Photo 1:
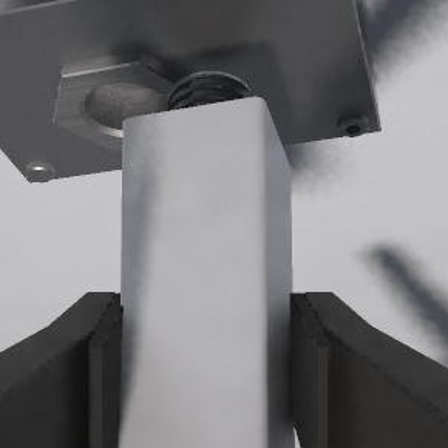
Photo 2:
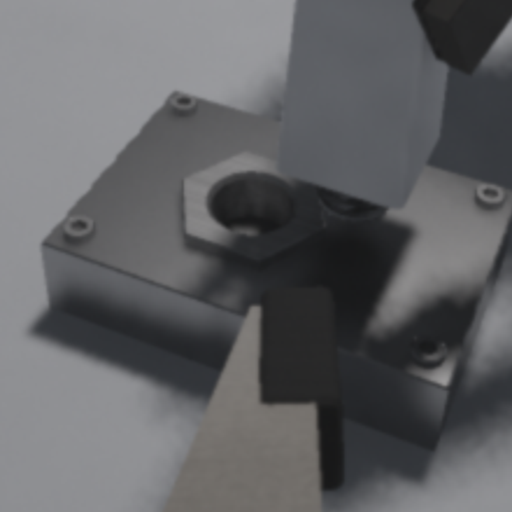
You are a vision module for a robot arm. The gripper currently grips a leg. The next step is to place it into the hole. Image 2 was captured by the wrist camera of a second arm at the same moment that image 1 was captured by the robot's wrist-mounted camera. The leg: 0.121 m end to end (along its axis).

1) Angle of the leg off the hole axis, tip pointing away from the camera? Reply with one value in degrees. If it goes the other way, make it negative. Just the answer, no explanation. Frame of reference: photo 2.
0
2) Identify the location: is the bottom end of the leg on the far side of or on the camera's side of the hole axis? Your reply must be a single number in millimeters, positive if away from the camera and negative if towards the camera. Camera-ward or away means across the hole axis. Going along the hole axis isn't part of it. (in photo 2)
-0.9
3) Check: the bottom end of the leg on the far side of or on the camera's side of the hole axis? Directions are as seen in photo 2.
Camera's side
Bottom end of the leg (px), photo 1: (210, 95)
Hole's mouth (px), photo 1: (125, 111)
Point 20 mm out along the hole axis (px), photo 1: (119, 197)
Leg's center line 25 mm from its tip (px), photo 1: (210, 211)
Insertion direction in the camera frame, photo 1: [0.01, -0.82, 0.57]
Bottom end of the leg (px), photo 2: (354, 196)
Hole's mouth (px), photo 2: (252, 201)
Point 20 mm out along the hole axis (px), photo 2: (254, 123)
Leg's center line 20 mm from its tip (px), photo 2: (363, 116)
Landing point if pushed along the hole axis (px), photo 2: (352, 212)
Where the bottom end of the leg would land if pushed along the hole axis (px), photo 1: (210, 78)
